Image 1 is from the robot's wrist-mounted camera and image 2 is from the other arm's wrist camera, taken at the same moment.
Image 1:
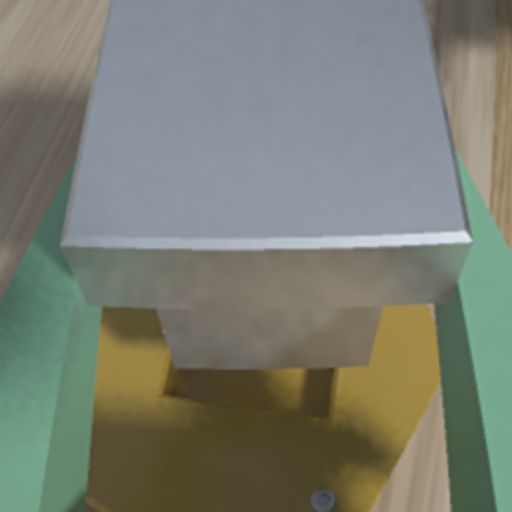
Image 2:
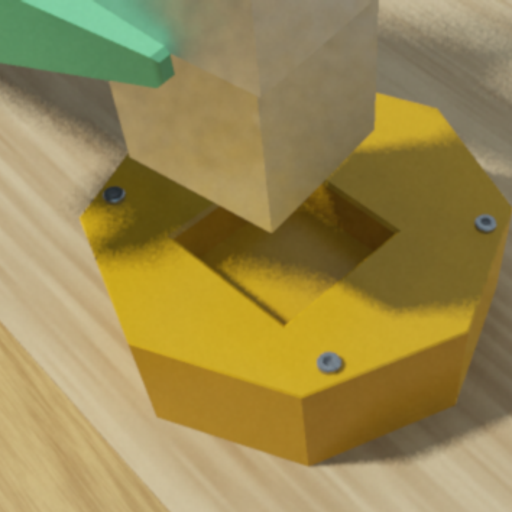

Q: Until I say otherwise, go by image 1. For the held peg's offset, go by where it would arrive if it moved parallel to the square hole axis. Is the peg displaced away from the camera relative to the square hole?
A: No
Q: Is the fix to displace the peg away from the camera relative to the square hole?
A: Yes
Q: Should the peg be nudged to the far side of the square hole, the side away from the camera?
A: Yes
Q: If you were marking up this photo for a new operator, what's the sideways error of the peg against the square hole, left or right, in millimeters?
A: Right, 3.4 mm
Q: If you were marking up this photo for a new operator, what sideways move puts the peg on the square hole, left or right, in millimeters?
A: Left, 3.4 mm
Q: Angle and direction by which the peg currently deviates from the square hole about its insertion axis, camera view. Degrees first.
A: 9° counterclockwise
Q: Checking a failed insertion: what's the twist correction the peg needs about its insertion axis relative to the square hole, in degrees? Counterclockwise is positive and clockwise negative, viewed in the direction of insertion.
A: -9°
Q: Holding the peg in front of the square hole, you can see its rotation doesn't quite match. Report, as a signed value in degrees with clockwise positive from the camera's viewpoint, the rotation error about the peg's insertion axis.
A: -9 degrees
